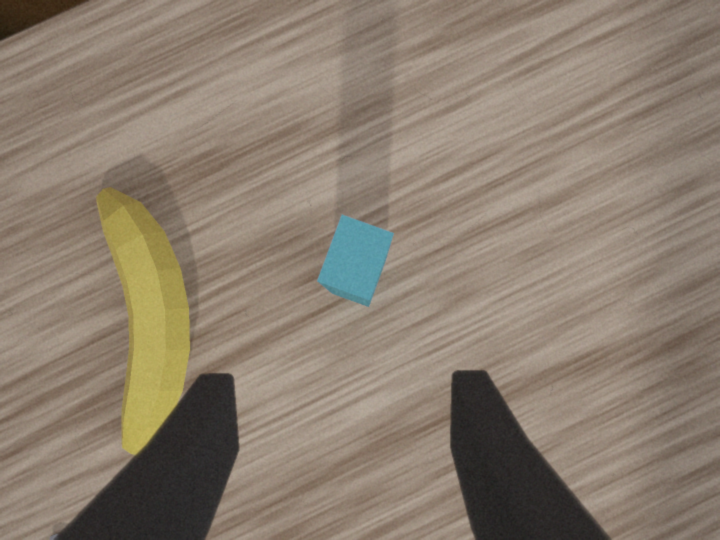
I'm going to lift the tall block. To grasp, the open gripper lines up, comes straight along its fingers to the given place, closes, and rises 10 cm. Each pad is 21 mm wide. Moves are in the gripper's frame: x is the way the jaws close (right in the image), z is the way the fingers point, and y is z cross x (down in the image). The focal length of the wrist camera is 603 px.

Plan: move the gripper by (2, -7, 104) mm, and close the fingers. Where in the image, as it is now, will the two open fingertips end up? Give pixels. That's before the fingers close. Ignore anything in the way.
(294, 271) and (420, 269)

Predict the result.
It's held firmly, and lifts cleanly.

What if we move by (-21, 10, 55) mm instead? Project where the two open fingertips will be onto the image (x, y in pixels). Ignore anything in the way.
(211, 360) and (363, 358)

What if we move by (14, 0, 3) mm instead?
(297, 407) and (506, 404)

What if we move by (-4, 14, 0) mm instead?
(222, 467) and (431, 465)

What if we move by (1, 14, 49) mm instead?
(275, 377) and (432, 375)
